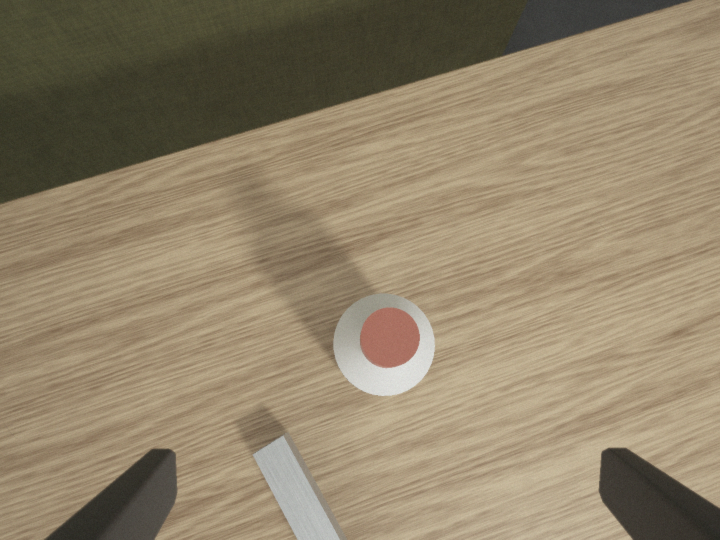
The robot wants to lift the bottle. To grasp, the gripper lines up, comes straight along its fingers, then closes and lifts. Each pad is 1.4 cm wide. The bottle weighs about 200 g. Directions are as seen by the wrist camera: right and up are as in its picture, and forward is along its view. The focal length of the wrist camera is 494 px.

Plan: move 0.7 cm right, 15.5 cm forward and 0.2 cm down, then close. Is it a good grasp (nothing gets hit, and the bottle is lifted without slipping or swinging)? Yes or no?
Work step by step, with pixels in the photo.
Open fingertips: [293, 361] and [478, 361]
Their height above the table: 9.5 cm
Way in: clear.
The fingers overlap it by 3.1 cm from their tips.
Width at the pads: 5.4 cm
Once gripped, the pads press on it about 10° from head-on.
Weight: about 200 g
Center of mass: [379, 348]
The pads can hold that.
Answer: Yes
